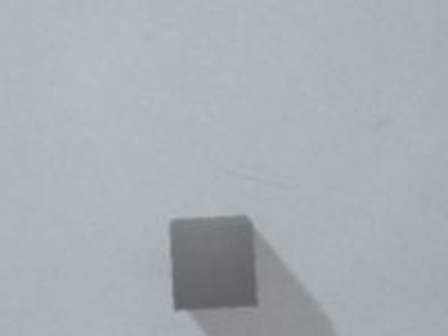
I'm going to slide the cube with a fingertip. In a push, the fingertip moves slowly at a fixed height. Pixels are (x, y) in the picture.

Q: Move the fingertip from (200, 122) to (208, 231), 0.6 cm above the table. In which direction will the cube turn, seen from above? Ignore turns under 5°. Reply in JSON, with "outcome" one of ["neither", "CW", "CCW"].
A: {"outcome": "neither"}
